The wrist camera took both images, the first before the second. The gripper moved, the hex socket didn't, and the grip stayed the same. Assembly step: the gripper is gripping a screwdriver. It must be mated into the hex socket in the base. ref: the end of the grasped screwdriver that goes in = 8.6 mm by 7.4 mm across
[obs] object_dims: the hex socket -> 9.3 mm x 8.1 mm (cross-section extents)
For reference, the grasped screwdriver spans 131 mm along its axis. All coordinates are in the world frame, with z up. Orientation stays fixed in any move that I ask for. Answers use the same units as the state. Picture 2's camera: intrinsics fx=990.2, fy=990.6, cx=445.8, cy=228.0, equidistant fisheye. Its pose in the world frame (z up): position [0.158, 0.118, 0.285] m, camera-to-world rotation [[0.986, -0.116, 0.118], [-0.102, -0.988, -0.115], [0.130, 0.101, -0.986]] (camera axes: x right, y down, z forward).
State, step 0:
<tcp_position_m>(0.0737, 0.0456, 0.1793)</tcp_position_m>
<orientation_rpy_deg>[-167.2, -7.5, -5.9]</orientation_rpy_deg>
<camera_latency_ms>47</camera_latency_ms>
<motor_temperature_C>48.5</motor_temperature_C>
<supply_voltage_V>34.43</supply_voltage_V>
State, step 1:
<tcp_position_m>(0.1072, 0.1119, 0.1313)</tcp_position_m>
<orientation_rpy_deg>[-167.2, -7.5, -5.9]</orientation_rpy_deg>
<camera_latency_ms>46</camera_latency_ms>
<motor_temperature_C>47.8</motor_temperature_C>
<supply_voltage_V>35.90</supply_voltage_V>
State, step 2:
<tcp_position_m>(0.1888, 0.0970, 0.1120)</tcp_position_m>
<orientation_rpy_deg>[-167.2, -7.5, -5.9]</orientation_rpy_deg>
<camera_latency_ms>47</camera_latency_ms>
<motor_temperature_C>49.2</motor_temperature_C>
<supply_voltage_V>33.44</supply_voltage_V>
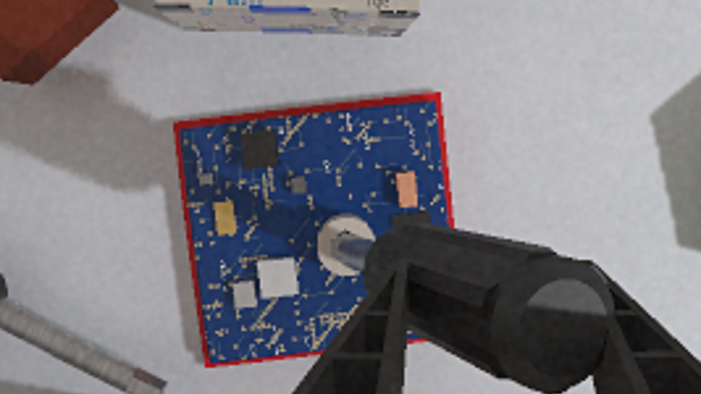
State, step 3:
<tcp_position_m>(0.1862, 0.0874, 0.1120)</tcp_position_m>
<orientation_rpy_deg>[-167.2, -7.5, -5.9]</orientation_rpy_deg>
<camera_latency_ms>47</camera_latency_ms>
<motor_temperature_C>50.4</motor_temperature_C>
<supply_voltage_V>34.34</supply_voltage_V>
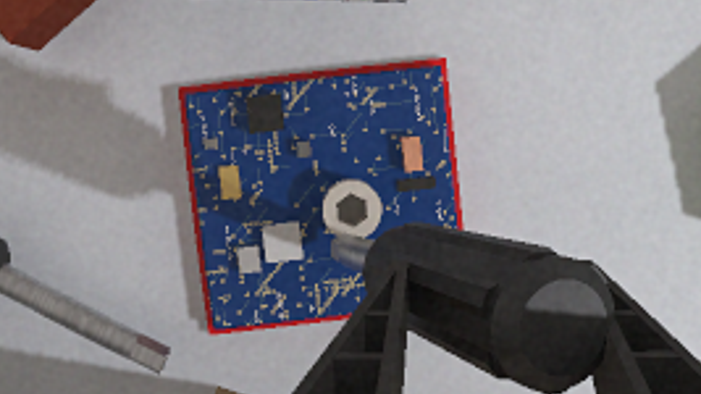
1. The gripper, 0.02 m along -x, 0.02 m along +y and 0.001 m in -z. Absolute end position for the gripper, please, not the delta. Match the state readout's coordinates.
(0.1662, 0.1074, 0.1110)
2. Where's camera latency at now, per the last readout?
47 ms
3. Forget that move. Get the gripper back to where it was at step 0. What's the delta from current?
(-0.1125, -0.0418, 0.0673)
